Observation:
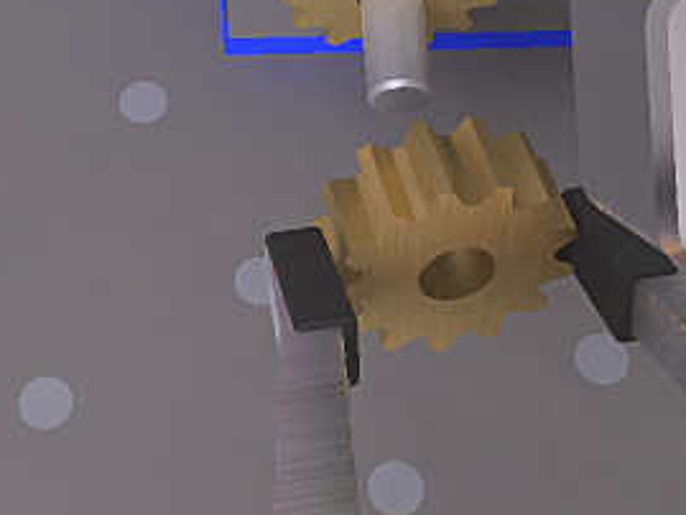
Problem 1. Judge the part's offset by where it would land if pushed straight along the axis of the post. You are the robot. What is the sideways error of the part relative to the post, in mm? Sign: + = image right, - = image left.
+4.1 mm

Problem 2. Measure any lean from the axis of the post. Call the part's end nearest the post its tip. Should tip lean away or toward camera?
toward

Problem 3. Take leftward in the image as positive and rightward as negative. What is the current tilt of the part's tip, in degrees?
11°

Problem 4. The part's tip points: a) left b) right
a

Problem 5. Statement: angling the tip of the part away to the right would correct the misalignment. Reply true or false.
true
